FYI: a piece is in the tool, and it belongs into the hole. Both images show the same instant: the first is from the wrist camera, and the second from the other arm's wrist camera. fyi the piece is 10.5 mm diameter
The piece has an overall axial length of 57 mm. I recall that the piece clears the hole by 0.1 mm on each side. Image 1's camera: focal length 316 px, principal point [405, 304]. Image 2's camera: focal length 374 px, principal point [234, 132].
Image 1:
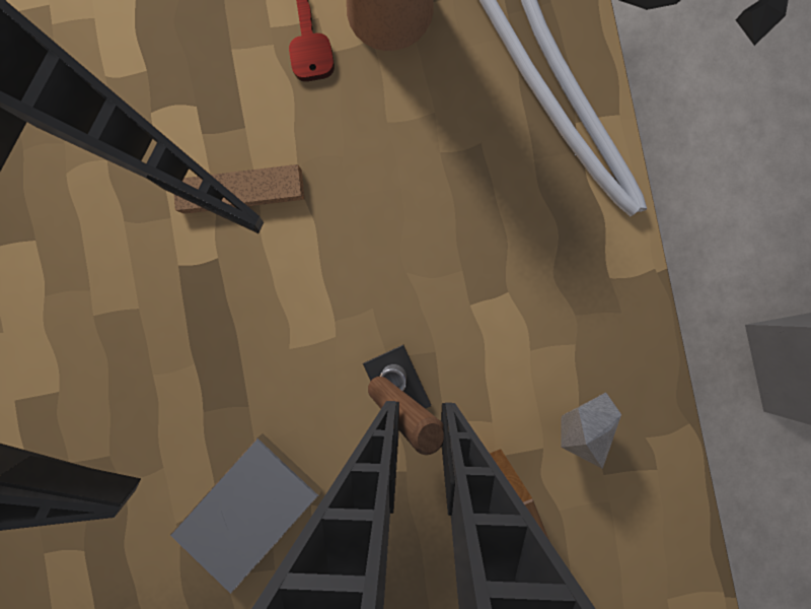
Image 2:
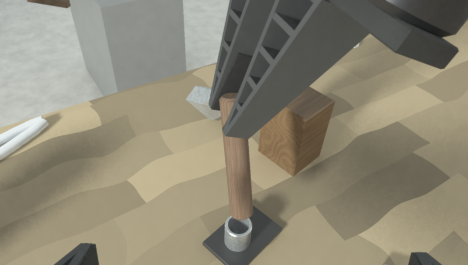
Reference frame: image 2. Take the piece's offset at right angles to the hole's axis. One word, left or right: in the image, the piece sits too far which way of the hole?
right
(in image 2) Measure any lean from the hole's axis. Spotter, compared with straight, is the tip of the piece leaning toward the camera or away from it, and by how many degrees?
Toward the camera, 19°
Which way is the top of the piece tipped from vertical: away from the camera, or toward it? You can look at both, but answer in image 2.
away
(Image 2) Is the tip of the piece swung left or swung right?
It's swung right.
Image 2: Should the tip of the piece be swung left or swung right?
It should be swung left.
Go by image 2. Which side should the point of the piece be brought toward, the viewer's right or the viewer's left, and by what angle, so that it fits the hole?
The viewer's left, 9°
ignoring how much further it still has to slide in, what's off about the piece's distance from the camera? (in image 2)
it's too close
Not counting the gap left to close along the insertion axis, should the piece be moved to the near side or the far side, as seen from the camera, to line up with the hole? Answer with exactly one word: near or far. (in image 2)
far
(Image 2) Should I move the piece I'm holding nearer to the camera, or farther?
I should move it farther.
